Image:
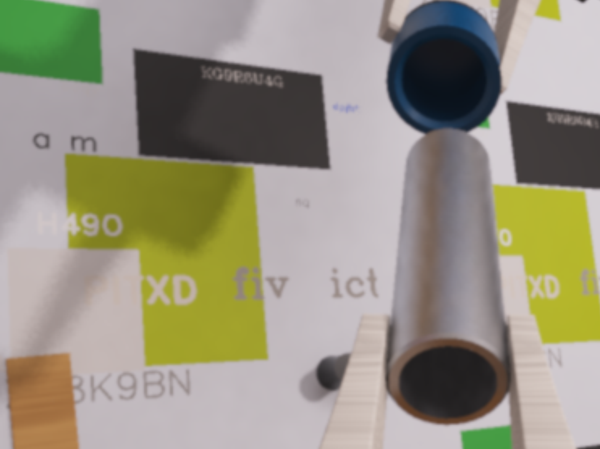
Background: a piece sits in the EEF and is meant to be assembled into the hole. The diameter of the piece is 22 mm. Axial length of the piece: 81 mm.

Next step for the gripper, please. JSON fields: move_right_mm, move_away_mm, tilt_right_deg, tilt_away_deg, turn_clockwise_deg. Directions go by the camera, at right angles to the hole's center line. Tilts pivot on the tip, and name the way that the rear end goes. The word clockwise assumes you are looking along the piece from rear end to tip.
{"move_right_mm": -1.5, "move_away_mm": 1.3, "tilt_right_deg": 0, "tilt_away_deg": 0, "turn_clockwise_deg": 0}

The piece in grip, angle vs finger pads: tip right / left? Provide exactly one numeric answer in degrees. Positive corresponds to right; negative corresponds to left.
0
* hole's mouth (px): [444, 83]
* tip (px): [448, 168]
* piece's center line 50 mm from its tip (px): [448, 280]
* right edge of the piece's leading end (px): [490, 168]
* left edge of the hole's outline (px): [401, 83]
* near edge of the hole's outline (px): [444, 41]
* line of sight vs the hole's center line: 22°
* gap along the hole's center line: 60.3 mm
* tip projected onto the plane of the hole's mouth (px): [448, 80]
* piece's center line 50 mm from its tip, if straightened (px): [447, 281]
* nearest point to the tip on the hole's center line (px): [442, 172]
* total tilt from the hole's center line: 0°
